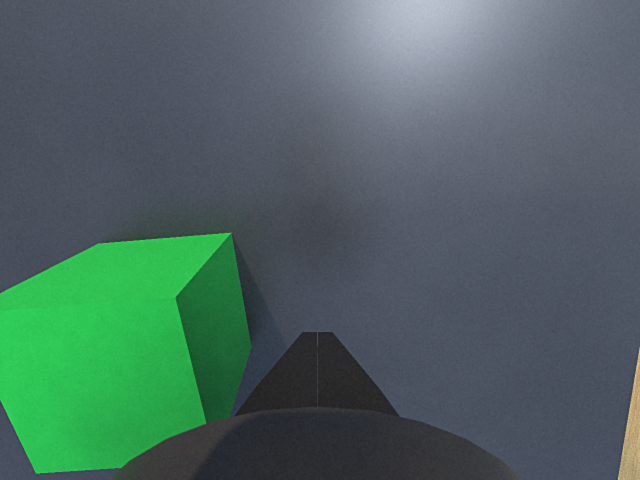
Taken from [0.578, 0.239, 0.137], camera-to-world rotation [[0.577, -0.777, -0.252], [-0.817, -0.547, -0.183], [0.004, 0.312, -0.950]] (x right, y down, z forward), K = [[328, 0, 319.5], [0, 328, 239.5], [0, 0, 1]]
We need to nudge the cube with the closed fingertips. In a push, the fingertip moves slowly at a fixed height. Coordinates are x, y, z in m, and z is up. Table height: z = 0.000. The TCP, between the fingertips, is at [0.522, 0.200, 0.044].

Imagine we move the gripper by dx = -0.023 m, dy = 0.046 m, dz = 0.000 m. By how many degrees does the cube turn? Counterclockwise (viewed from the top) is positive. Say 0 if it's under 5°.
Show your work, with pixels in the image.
The push goes from [317, 346] to [160, 326].
In the image, it goes mostly left.
The center of mass is at [147, 335]. Projected to the push's height, it's at [127, 360].
The push's line passes above the center of mass.
Pushing left, above the center of mass, turns it counterclockwise.
Answer: 13

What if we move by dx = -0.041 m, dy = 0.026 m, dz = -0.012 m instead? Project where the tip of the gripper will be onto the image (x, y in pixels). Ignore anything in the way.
[200, 368]

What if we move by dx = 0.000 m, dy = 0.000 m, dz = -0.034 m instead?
[317, 298]

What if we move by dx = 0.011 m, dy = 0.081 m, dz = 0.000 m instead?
[104, 179]

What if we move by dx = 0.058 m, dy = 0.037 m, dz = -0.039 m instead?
[325, 131]

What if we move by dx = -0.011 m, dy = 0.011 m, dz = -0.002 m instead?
[272, 349]

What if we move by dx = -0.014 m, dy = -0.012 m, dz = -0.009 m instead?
[323, 371]

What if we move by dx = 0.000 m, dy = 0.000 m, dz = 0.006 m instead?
[317, 357]
